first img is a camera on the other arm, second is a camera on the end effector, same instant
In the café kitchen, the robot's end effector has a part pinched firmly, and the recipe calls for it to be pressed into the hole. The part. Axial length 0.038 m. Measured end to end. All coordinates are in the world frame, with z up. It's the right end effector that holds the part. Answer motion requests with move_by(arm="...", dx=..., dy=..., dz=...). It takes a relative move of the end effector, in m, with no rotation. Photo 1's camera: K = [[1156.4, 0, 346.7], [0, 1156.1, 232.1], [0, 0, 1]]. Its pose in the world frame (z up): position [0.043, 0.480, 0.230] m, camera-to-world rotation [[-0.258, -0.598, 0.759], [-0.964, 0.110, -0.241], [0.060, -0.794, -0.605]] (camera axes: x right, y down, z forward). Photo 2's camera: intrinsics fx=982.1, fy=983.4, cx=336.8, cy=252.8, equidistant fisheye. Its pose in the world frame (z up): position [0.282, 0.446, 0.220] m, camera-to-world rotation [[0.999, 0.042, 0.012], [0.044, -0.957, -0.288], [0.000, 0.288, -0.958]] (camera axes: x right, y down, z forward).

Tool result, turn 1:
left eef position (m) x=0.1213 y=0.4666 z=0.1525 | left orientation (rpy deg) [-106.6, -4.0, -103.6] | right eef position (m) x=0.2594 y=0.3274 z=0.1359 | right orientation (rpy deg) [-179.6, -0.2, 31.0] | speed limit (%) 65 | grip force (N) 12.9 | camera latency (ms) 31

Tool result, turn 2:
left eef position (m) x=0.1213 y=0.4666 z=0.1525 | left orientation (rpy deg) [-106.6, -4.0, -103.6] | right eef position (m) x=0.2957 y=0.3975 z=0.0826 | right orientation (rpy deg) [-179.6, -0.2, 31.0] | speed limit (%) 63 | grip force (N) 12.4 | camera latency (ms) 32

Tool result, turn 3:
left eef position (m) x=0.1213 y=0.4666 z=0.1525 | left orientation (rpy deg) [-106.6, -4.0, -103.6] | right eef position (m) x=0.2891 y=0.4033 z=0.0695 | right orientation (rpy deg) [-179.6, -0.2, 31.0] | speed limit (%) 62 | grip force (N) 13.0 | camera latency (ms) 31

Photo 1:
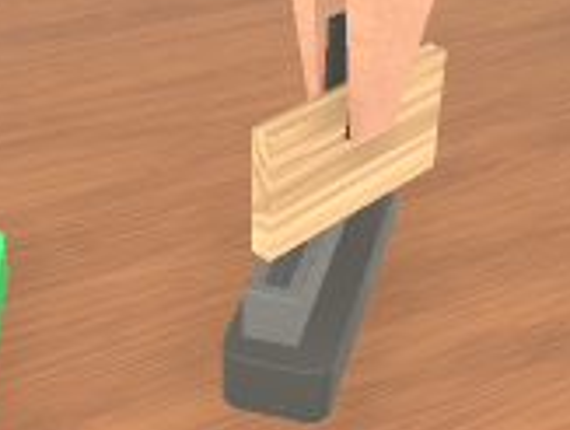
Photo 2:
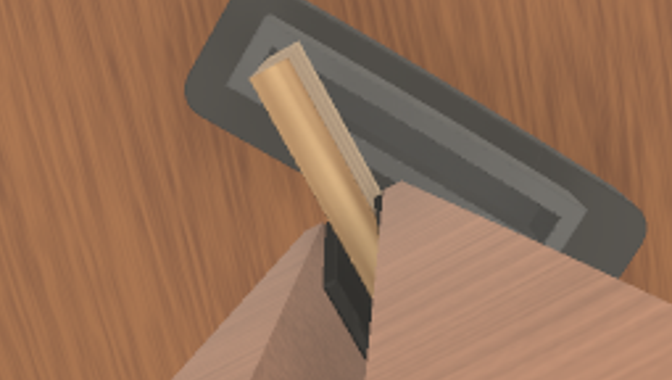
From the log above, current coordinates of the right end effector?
x=0.2891 y=0.4033 z=0.0695

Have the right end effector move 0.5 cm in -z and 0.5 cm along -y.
move_by(arm="right", dx=0.0000, dy=-0.0050, dz=-0.0050)

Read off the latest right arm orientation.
[-179.6, -0.2, 31.0]
